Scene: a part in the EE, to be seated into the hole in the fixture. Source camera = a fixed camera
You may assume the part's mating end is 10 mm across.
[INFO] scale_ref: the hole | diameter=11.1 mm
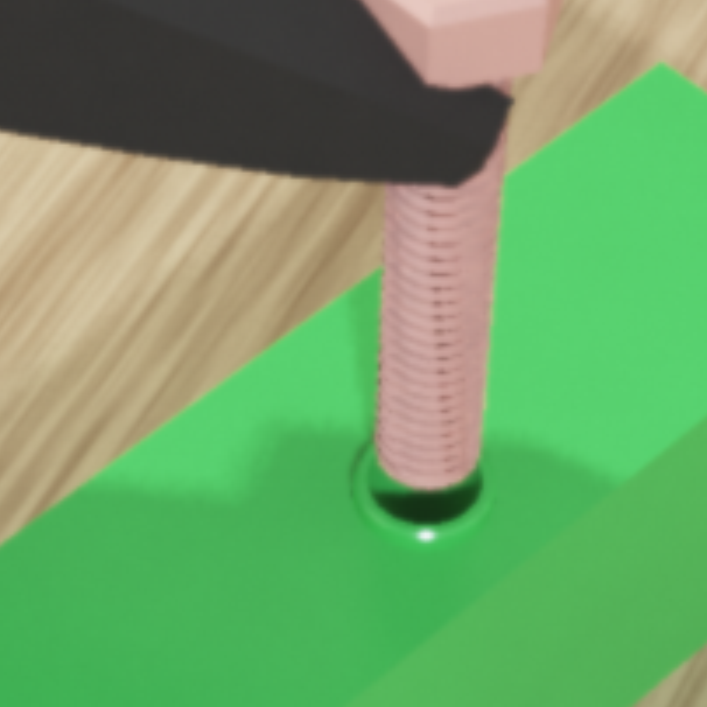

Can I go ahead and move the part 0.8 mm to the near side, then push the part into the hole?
Not yet. That move goes the wrong way. Swing the part's upper end 3.9° to the far side, pivoting on its lower end. Shift the part 0.8 mm to the far side. Then guide it straight in.
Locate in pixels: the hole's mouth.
(424, 479)
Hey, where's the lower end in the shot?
(427, 448)
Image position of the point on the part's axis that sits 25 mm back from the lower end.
(438, 278)
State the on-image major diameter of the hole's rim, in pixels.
116 px
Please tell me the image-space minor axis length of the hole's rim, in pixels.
90 px
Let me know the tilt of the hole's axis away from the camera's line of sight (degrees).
39.1°
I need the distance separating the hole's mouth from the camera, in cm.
29.2 cm
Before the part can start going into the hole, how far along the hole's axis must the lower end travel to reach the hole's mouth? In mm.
5.5 mm
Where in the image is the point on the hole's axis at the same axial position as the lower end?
(427, 442)
